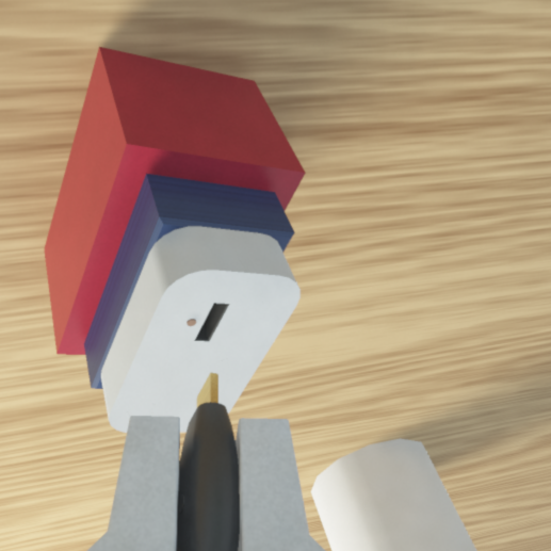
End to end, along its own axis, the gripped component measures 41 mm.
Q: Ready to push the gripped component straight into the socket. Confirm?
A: No. Swing the gripped component's rear end 15° right, pivoting on its leading end. Roll it 5° clockwise, as seen from its rear end. Shift the gripped component 4.6 mm right and 2.4 mm closer to the camera. Then slide it straight in.

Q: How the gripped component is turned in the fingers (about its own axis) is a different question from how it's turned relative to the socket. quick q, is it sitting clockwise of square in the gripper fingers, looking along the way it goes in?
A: yes

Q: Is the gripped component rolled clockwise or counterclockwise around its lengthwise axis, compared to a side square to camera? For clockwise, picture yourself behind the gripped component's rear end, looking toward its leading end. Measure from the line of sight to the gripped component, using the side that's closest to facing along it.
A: Clockwise

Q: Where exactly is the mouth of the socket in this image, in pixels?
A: x=211, y=322

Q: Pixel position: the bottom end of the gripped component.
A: x=207, y=385

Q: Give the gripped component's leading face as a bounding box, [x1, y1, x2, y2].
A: [197, 372, 217, 397]

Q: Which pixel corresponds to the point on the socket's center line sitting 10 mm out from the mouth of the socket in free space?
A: x=224, y=361

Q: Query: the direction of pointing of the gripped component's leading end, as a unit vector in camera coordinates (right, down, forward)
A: [0.00, -0.76, 0.65]

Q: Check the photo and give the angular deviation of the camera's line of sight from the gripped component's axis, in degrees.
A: 59

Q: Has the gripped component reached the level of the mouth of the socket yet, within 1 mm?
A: No

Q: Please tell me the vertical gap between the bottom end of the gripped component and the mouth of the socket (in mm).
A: 12.6

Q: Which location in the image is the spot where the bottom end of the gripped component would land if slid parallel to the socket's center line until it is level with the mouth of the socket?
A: x=192, y=336

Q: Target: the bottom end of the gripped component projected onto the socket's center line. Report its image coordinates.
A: x=227, y=371

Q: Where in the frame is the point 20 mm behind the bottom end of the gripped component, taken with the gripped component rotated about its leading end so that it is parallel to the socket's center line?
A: x=234, y=477

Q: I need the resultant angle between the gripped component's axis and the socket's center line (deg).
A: 15
